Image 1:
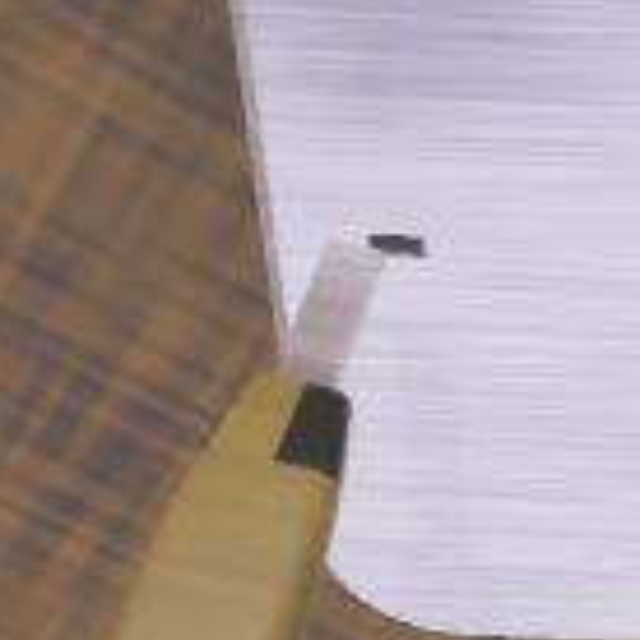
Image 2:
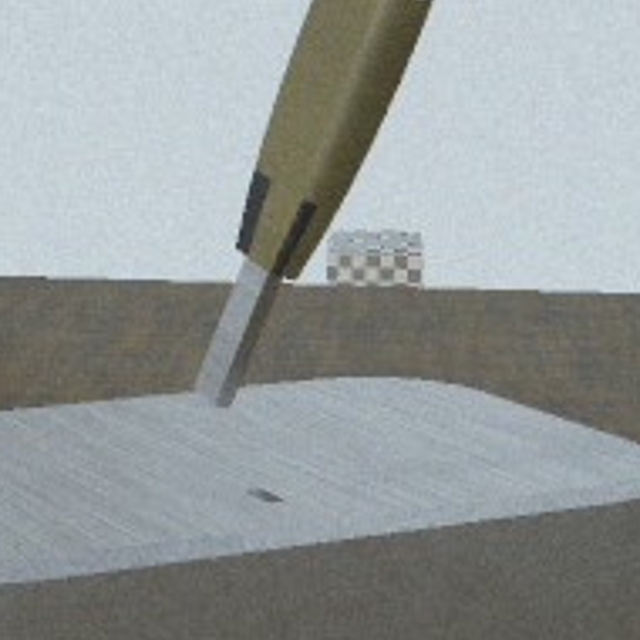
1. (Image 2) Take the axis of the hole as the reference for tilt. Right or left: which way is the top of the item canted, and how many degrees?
Right, 20 degrees
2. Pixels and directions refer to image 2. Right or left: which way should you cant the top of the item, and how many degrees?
Left, 20 degrees
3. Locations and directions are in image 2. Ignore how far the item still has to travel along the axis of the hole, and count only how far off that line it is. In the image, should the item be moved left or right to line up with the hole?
Right
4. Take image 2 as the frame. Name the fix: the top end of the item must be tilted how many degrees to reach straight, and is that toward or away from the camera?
2 degrees away from the camera
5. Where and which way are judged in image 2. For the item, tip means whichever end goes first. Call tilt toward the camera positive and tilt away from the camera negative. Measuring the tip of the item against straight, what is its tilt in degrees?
-2°
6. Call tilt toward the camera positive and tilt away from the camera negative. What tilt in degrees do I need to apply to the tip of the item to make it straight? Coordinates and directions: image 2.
+2°
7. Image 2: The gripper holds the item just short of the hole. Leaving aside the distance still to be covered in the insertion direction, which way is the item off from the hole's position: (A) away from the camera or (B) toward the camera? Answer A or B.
B
